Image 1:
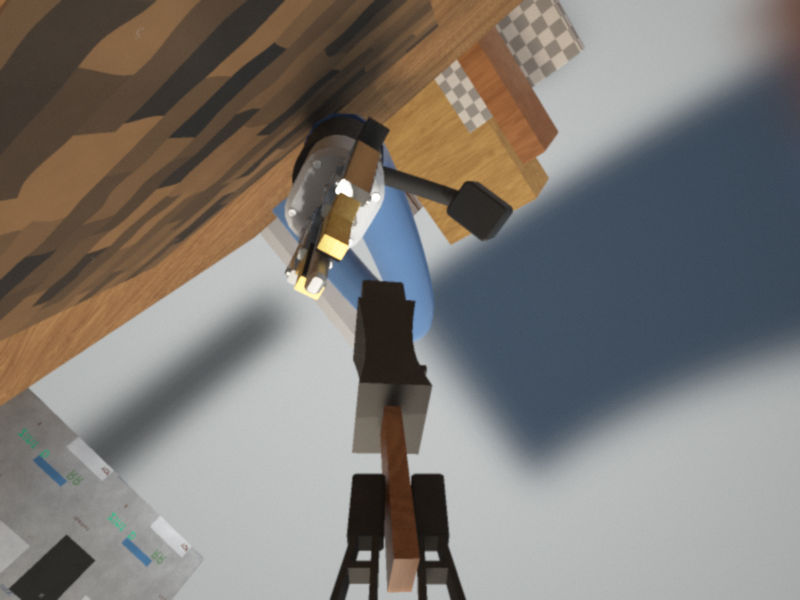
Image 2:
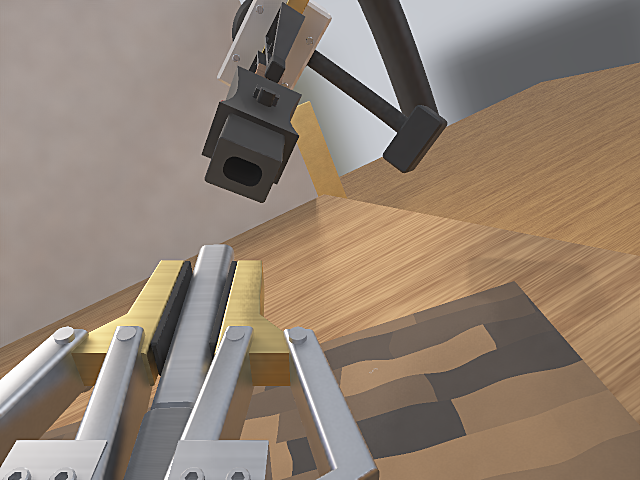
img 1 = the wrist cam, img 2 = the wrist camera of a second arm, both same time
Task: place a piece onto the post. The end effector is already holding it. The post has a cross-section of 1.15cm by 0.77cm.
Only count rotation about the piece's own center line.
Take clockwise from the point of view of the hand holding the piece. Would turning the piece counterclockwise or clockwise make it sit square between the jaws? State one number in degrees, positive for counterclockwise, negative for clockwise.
+6

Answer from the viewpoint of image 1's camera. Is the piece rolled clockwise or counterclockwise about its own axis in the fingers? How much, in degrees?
6 deg clockwise
